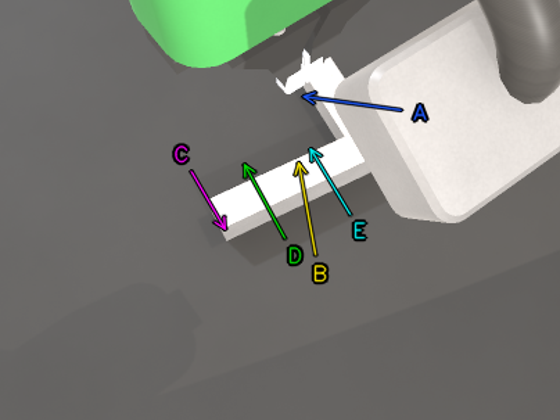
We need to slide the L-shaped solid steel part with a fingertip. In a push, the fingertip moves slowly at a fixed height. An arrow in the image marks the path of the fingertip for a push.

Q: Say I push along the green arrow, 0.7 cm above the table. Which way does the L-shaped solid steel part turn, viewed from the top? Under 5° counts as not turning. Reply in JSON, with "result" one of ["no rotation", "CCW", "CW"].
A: {"result": "CW"}
